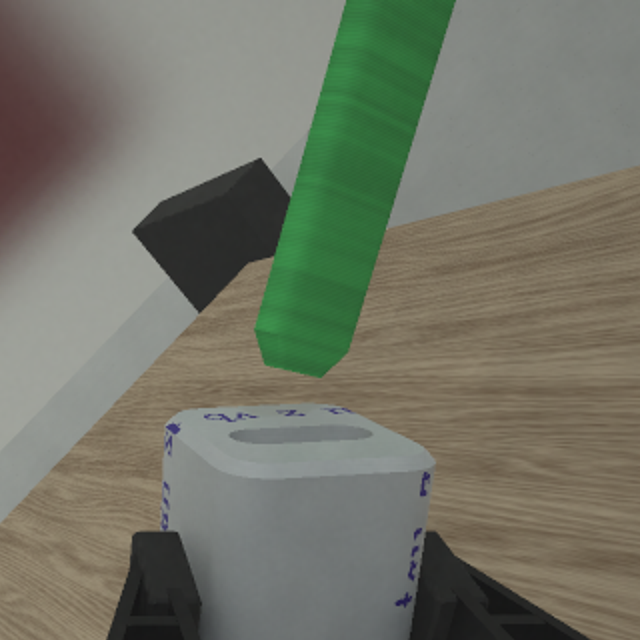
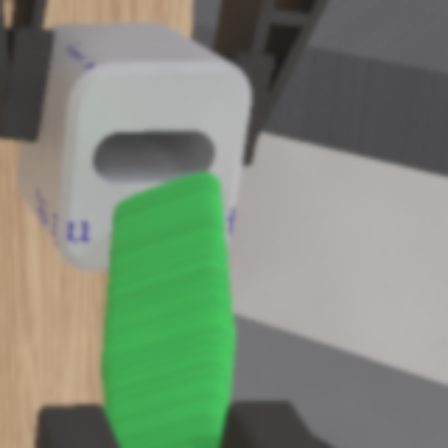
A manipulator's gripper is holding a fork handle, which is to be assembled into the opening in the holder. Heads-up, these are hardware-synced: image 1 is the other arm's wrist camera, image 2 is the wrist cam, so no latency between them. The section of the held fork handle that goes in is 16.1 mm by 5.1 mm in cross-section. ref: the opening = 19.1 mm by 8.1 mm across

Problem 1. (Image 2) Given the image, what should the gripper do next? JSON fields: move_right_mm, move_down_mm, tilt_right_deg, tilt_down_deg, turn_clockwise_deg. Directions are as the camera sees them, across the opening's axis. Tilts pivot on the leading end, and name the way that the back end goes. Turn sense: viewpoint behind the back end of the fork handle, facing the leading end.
{"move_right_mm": -0.4, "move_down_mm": -3.5, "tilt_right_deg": 14, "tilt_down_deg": -5, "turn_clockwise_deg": 25}
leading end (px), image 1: (293, 371)
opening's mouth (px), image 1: (300, 434)
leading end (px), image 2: (166, 192)
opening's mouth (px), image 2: (153, 156)
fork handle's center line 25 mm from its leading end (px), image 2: (166, 255)
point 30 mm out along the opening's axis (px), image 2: (211, 210)
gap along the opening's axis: 7.5 mm
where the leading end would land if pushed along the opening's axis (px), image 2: (153, 179)
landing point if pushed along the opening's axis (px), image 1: (287, 428)
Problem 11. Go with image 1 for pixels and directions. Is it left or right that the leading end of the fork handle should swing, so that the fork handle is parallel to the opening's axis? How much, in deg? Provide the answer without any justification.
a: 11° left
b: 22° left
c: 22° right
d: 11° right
d
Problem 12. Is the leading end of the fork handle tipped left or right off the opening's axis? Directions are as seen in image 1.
left
